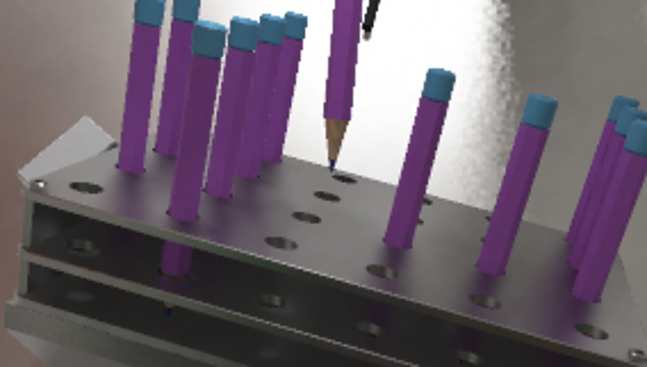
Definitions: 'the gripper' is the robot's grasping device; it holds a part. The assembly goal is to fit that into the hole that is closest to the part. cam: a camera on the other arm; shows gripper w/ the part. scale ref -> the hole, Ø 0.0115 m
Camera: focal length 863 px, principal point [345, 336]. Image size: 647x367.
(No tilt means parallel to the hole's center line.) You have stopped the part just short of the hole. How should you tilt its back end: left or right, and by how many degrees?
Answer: Right, 7°
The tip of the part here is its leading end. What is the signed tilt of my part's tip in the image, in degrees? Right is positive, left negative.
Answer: 7°
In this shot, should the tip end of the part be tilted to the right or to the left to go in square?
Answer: It should be tilted to the left.
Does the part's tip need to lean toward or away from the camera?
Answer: It needs to lean away from the camera.
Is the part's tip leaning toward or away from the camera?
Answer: It's leaning toward the camera.
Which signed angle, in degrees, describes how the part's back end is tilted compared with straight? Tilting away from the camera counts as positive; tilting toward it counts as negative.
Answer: +9°
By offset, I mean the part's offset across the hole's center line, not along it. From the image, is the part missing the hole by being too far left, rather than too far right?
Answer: No
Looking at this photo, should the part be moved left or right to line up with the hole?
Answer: It should be moved left.
